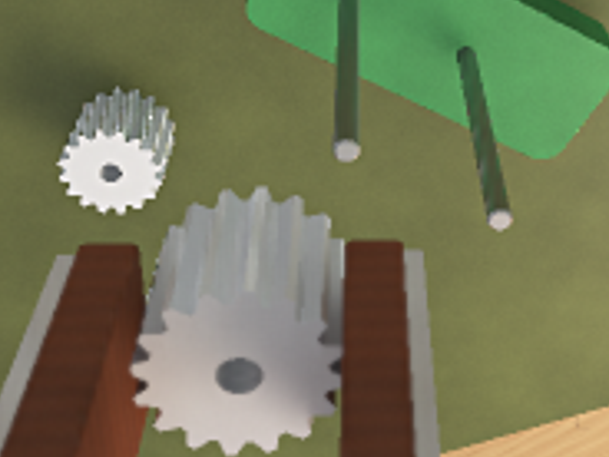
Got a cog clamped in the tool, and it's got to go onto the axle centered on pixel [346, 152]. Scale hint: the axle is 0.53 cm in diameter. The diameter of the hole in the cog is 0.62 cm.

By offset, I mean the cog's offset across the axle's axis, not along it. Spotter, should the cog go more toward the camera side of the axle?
No

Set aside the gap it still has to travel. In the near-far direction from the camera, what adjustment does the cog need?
Move it farther from the camera.

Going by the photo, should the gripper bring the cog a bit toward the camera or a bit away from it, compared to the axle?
A bit away from the camera, 9.7 mm.

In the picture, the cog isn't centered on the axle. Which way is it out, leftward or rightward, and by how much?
Leftward, 14.2 mm

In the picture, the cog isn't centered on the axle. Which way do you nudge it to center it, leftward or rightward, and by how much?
Rightward, 14.2 mm

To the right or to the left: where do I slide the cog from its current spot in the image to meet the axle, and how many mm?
To the right, 14.2 mm
